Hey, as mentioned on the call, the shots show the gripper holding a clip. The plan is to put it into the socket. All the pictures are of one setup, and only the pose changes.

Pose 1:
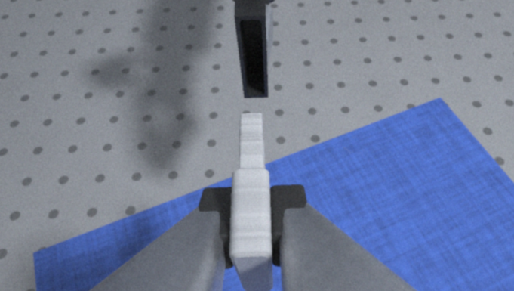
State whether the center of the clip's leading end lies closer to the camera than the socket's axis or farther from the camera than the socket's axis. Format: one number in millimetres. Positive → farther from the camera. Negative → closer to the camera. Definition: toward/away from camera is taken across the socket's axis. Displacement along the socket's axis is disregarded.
0.0

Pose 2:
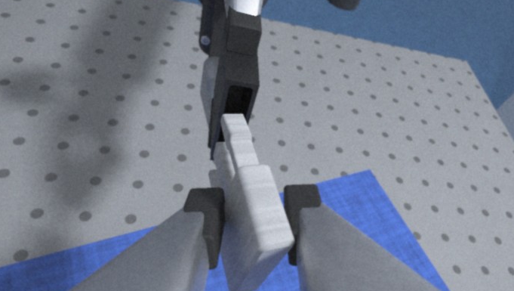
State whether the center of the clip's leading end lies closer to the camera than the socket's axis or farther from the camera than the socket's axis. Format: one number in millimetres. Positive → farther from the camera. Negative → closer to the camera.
-1.8

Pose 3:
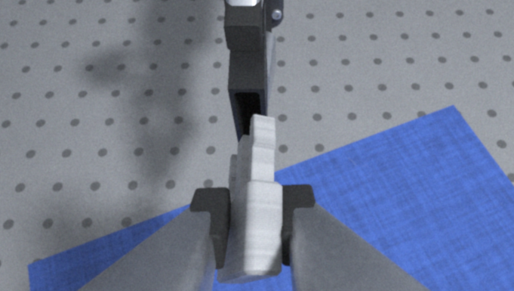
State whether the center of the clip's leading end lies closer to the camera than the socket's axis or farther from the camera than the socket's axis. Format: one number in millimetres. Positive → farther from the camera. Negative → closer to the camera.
-3.8
